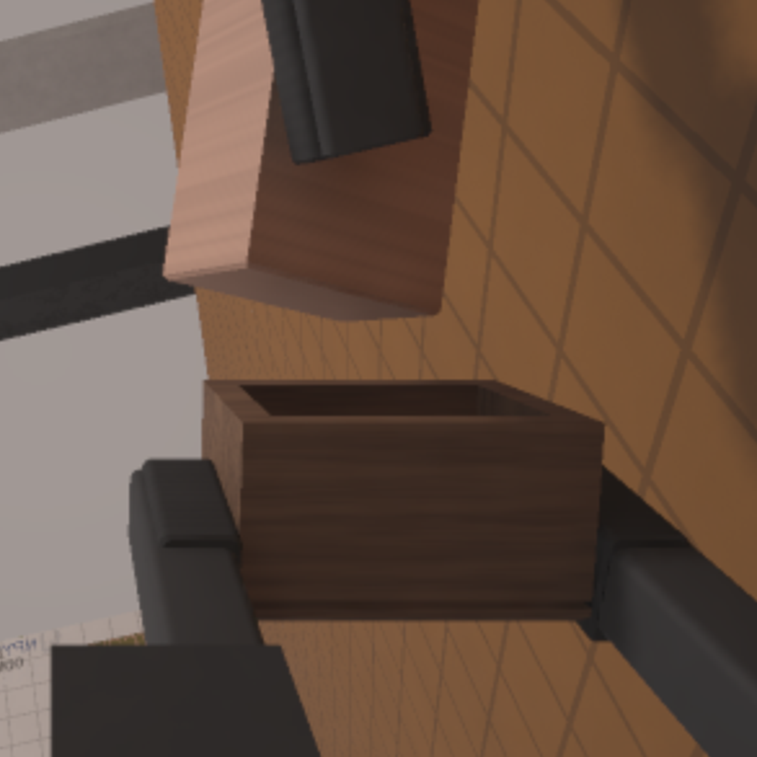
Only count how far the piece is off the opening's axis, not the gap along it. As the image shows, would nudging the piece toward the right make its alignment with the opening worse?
No
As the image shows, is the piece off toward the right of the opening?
No
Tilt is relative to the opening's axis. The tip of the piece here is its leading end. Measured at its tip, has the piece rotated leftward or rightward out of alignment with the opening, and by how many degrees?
Leftward, 5°
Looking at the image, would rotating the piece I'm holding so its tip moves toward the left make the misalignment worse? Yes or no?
Yes
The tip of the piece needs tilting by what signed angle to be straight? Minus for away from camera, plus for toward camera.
-15°
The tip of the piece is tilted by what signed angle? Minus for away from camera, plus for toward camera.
+15°
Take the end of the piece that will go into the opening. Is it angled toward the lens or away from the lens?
Toward the lens
